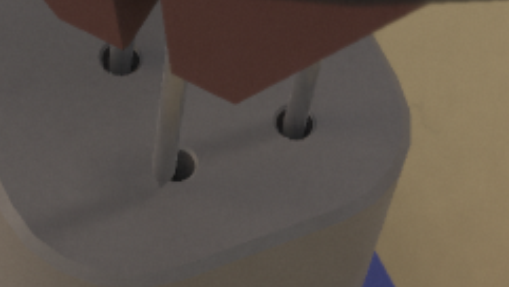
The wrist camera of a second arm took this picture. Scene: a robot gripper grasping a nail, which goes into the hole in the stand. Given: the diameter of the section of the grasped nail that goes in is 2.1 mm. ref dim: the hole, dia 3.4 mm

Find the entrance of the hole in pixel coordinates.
(176, 163)

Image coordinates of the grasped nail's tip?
(161, 186)

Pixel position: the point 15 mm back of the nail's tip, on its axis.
(172, 100)

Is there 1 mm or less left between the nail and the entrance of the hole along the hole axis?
Yes

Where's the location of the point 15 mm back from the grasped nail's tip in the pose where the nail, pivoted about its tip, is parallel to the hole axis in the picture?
(175, 96)

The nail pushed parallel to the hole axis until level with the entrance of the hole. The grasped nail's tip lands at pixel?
(161, 187)

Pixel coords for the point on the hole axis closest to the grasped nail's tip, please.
(176, 162)

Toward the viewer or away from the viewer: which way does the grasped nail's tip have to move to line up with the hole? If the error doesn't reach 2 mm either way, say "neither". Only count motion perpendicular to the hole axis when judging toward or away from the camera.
Away

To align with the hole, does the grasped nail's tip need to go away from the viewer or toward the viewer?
Away

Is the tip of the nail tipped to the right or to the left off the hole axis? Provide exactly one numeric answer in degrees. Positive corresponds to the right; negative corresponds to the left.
0.6
